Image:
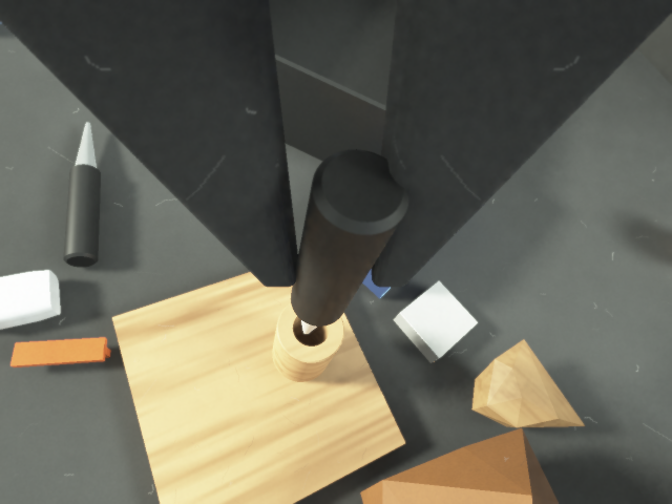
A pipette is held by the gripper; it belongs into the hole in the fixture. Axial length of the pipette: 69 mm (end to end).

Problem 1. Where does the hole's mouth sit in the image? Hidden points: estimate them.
[311, 328]
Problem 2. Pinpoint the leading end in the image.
[306, 330]
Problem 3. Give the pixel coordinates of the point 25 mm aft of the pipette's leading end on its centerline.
[317, 301]
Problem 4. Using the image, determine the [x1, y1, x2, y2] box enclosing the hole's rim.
[292, 310, 329, 346]
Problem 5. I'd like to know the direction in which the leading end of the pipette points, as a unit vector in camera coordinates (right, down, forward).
[-0.15, 0.40, 0.90]
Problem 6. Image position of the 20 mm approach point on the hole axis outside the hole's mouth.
[320, 305]
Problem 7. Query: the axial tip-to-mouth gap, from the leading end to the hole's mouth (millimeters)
20 mm
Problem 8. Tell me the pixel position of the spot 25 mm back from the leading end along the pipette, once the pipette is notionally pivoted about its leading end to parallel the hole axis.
[320, 294]
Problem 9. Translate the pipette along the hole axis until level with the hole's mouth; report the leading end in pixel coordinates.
[298, 351]
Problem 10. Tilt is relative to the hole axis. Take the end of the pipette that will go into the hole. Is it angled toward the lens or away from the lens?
Away from the lens
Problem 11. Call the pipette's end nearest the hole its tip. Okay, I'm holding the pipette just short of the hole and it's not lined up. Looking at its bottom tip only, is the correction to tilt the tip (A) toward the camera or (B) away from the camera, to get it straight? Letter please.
A
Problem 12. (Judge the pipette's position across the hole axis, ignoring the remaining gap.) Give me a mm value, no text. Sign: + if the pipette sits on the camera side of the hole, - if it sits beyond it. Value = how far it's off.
8
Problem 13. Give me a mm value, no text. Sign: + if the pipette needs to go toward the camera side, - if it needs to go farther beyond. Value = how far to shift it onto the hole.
-8
